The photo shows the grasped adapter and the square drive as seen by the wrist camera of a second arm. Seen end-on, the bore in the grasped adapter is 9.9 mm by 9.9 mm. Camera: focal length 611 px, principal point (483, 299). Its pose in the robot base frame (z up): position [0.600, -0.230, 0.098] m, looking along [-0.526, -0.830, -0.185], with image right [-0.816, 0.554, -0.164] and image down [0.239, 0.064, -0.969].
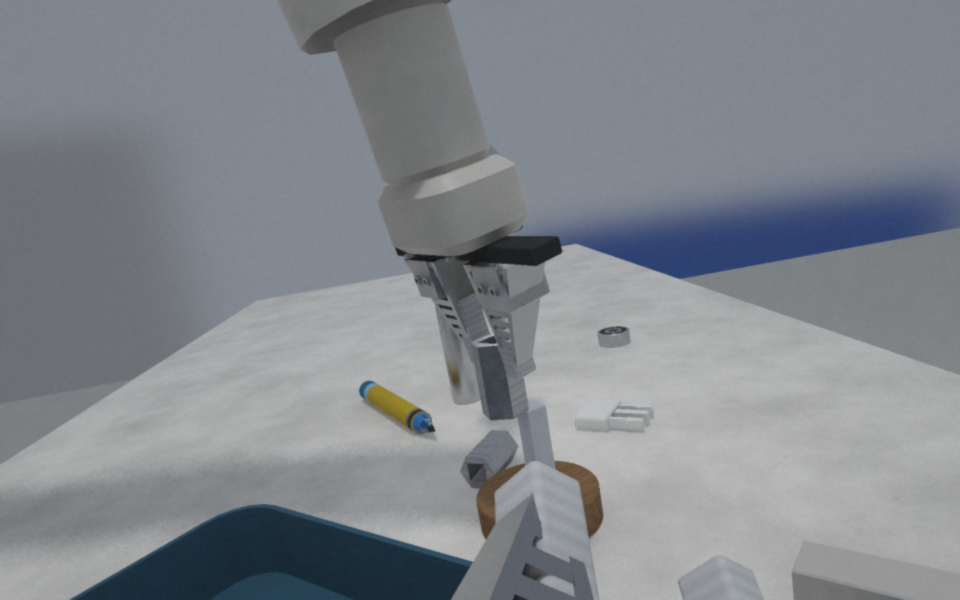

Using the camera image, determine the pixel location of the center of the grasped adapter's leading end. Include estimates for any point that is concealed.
(505, 411)
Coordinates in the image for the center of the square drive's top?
(530, 406)
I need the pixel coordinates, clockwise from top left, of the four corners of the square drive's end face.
(515, 406), (533, 400), (546, 405), (527, 412)
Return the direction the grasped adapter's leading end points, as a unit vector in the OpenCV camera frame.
[0.16, 0.97, 0.18]
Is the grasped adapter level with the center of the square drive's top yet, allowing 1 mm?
Yes
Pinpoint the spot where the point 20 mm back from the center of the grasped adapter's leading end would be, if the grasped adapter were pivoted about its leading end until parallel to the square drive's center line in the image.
(498, 365)
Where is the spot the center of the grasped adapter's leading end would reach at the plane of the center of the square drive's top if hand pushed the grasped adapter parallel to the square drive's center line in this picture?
(505, 412)
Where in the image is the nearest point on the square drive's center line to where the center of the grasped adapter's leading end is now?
(530, 405)
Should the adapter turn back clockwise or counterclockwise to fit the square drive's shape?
clockwise
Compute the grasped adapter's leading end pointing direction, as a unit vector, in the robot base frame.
[0.00, 0.00, -1.00]
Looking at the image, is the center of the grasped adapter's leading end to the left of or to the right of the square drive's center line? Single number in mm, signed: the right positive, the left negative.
-10.6
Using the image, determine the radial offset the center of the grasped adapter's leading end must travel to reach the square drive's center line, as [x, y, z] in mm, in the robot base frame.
[-10.0, 4.0, 0.0]
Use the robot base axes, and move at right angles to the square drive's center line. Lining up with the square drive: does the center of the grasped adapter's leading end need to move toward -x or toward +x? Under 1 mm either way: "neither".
-x
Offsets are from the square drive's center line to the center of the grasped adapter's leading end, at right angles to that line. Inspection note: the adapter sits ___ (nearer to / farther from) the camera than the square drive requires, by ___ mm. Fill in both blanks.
Nearer to, 2.3 mm
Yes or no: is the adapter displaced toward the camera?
Yes
